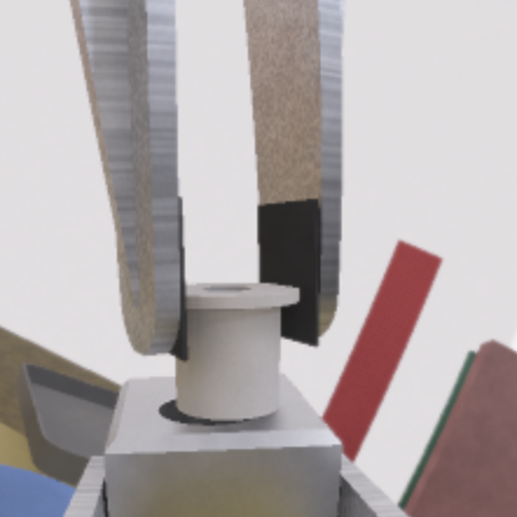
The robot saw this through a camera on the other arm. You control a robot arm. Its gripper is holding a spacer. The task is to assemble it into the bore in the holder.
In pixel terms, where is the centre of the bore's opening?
(210, 408)
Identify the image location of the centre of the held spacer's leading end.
(228, 404)
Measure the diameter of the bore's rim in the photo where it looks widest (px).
104
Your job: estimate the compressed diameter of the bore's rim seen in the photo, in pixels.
30
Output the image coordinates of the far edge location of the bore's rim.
(210, 394)
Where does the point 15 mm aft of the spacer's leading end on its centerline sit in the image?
(227, 324)
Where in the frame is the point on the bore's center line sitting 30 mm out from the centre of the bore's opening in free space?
(207, 247)
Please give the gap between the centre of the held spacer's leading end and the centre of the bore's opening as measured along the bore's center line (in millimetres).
0.8
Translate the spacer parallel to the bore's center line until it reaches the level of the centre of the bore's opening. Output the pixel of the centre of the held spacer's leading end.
(228, 408)
